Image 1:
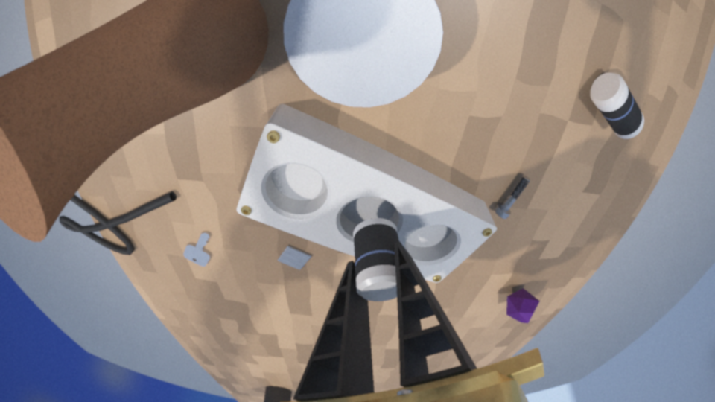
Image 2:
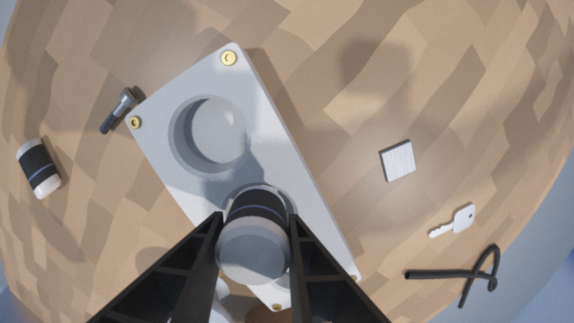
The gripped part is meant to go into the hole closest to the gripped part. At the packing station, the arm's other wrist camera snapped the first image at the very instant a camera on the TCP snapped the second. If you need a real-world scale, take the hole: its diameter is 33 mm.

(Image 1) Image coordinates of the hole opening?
(369, 222)
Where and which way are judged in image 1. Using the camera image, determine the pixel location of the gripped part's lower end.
(374, 230)
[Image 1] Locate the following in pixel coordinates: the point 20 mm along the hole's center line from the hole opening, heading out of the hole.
(370, 249)
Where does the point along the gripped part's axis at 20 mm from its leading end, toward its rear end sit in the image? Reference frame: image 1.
(378, 259)
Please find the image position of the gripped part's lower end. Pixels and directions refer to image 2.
(258, 209)
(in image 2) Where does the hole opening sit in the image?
(259, 218)
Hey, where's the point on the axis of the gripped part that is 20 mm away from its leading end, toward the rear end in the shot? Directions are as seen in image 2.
(255, 231)
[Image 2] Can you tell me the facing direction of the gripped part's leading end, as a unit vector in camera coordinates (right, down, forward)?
[-0.05, -0.24, 0.97]
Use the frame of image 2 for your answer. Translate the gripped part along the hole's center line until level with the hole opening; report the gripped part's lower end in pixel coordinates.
(259, 207)
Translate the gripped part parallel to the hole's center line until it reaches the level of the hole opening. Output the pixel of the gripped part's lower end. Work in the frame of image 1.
(374, 228)
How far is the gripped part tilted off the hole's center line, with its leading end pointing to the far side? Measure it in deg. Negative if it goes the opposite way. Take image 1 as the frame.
-6
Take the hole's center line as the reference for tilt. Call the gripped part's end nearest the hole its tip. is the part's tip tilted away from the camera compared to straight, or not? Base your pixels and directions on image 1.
no
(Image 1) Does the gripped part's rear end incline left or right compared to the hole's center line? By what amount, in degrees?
3 degrees right
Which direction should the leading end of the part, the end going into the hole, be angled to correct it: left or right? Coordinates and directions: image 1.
right
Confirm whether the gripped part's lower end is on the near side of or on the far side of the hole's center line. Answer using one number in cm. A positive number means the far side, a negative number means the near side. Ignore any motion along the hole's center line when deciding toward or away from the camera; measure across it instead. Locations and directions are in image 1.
0.49
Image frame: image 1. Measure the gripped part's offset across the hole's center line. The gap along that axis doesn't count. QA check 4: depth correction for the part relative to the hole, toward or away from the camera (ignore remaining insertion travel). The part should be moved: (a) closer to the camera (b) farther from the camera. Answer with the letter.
a
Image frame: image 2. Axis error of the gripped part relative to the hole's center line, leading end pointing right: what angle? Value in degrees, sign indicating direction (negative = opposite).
1
